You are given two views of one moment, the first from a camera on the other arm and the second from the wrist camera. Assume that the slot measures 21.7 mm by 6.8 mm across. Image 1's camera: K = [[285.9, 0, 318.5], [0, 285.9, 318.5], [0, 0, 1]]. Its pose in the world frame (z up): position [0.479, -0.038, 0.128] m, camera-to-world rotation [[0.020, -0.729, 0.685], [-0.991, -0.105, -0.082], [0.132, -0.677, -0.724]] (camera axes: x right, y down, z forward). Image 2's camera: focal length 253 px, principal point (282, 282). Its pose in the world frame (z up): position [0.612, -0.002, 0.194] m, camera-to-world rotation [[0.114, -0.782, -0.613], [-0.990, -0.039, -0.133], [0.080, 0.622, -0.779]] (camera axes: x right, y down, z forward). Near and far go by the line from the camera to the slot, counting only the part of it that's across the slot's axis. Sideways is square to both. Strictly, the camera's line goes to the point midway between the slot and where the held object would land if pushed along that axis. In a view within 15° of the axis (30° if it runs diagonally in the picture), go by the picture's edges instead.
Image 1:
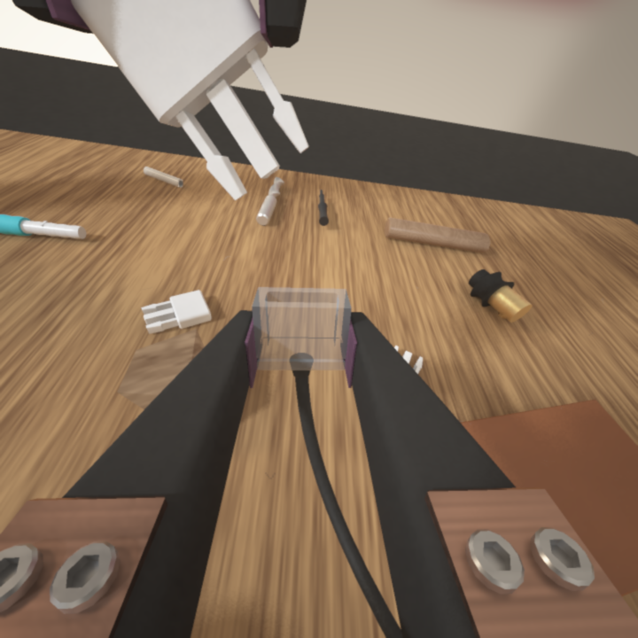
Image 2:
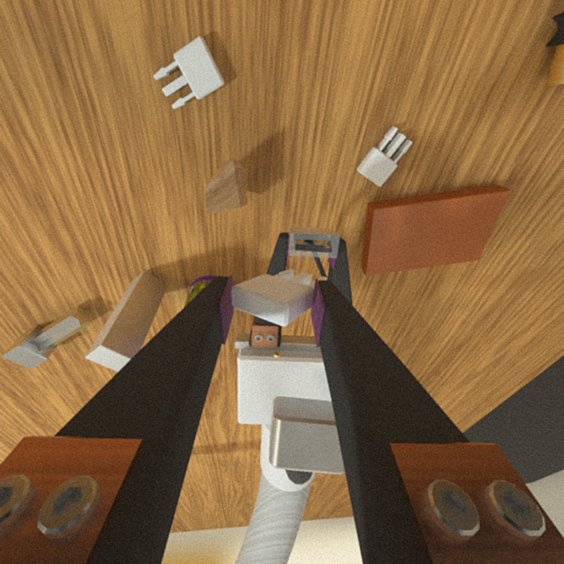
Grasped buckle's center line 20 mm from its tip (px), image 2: (283, 291)
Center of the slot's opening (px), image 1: (302, 297)
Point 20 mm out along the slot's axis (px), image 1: (303, 229)
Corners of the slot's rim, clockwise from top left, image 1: (267, 291), (337, 292), (339, 302), (264, 301)

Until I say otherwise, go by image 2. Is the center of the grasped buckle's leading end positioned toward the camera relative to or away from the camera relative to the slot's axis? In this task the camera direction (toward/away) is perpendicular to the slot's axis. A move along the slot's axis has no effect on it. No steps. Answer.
Away

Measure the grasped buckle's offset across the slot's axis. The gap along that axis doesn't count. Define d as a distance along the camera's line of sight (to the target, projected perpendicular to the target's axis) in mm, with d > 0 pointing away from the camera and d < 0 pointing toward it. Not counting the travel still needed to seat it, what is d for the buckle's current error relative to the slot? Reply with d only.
3.7
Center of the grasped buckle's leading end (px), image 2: (307, 279)

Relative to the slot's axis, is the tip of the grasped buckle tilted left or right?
Right

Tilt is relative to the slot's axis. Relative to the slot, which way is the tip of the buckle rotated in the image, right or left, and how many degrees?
Right, 29.0 degrees
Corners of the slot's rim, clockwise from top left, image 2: (295, 239), (333, 241), (332, 252), (294, 250)
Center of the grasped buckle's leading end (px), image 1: (271, 173)
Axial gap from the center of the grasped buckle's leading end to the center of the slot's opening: 3.33 cm
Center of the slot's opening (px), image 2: (314, 245)
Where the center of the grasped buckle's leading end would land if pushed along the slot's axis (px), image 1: (277, 309)
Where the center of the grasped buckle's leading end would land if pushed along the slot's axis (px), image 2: (300, 258)
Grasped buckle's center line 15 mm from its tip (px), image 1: (225, 100)
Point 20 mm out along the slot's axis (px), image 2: (319, 255)

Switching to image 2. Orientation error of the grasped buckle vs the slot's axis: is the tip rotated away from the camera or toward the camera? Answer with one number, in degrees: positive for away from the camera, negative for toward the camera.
19.3

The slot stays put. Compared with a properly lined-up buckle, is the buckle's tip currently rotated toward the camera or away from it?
The tip is rotated 19.3° away from the camera.

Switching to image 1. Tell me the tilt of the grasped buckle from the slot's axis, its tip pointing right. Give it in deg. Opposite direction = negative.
34.2

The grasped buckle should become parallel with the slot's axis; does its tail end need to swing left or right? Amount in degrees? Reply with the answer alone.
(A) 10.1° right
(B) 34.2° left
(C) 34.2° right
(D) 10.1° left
C
